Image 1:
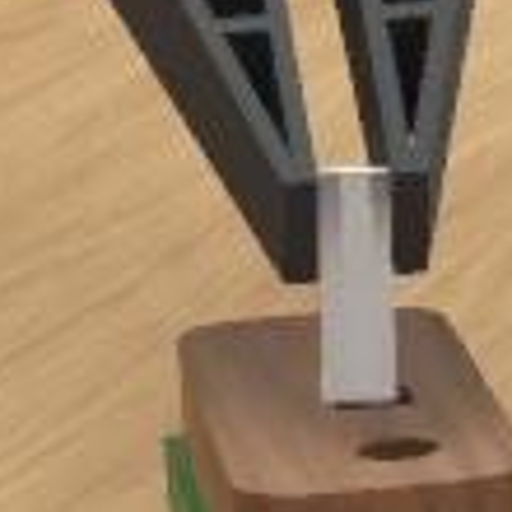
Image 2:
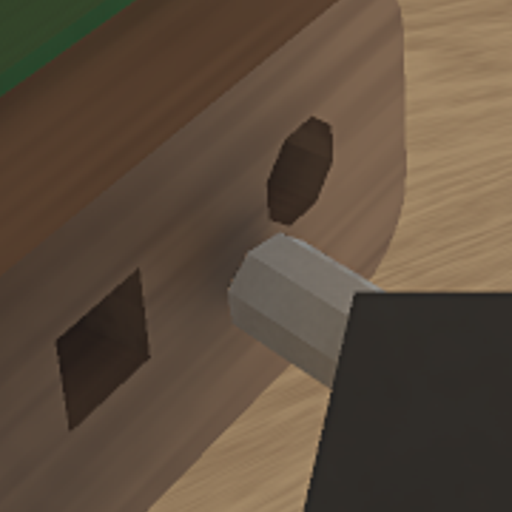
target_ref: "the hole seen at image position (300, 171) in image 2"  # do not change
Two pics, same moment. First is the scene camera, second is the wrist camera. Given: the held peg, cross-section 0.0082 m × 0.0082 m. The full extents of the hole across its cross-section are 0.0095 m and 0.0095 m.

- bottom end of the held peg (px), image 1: (359, 402)
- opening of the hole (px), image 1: (398, 449)
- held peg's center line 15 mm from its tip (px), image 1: (355, 270)
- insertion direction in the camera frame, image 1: [0.06, 0.94, 0.32]
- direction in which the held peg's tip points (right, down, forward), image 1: [0.04, 0.99, 0.12]
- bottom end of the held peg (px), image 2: (264, 279)
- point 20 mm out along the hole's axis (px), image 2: (501, 252)
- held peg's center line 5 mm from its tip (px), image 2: (305, 305)
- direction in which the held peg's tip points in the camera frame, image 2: [-0.73, -0.32, 0.61]
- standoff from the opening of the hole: 3 mm
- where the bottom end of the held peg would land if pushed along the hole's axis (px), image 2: (231, 264)
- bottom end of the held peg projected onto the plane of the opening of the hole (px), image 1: (361, 430)
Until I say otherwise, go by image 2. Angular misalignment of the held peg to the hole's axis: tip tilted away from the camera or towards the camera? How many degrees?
10° away
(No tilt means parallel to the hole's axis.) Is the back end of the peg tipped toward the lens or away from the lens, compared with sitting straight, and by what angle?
Toward the lens, 10°
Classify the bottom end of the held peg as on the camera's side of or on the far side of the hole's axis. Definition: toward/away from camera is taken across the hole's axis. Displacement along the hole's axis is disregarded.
camera's side
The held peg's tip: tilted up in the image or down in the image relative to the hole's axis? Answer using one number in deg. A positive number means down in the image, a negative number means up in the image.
-6
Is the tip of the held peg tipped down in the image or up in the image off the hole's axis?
up
